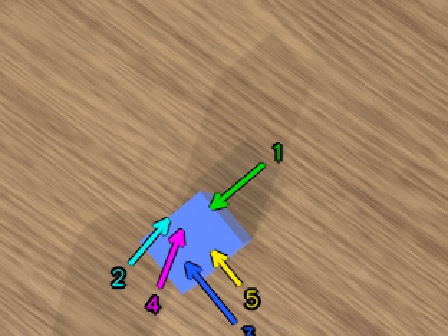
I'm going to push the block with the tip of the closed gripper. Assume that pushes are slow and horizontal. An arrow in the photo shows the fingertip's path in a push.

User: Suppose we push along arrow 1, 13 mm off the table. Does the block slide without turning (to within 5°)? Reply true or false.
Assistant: false
